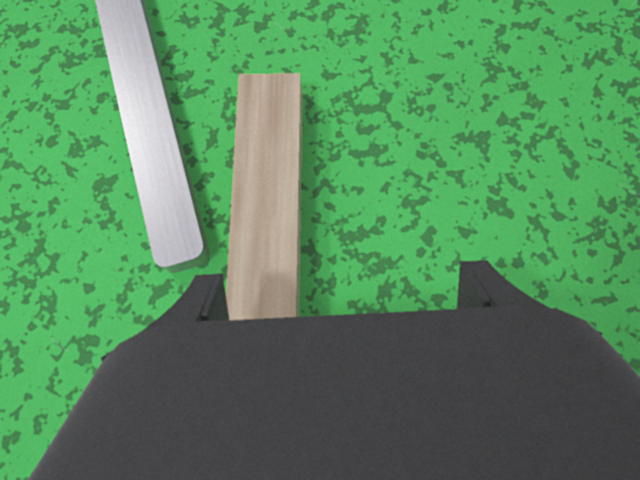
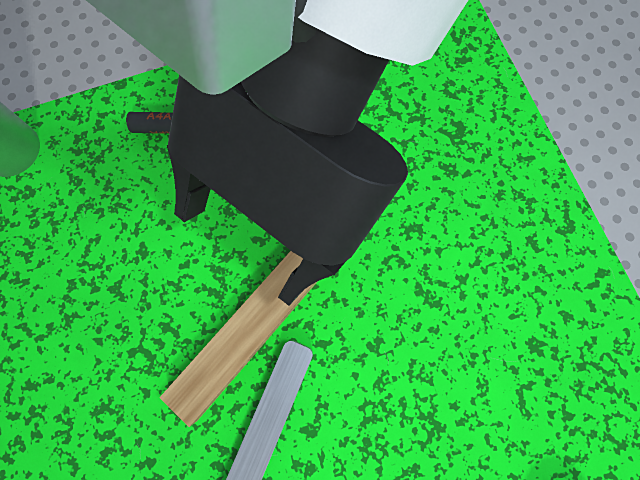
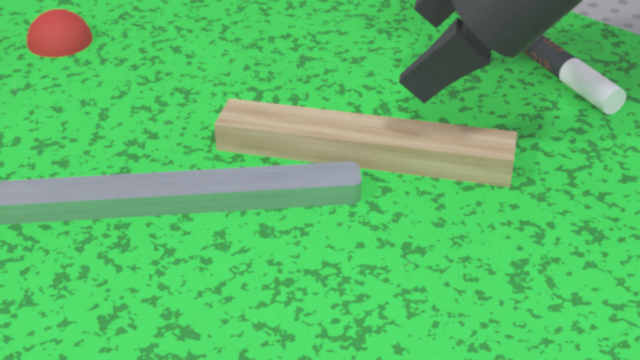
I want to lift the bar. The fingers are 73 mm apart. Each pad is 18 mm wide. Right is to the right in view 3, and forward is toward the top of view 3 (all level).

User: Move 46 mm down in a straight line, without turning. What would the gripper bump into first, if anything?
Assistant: The bar
